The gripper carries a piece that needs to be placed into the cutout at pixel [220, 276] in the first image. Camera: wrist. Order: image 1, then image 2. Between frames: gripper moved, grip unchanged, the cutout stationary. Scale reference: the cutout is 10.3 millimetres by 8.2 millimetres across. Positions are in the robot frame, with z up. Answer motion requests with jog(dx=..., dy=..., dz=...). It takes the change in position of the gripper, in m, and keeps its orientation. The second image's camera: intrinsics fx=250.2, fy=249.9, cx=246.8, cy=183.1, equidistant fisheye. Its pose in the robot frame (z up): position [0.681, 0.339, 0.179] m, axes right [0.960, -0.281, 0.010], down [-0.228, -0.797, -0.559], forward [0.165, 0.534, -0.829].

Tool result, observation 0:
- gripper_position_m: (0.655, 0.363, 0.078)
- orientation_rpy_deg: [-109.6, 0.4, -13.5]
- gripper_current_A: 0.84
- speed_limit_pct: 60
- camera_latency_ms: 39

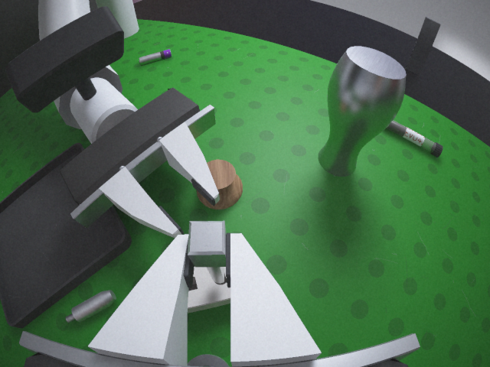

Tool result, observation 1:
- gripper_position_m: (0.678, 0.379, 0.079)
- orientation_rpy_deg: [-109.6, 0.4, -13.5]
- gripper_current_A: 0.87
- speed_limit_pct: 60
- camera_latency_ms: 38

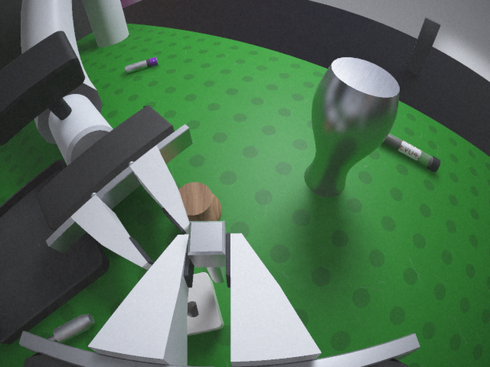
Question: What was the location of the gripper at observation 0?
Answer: (0.655, 0.363, 0.078)
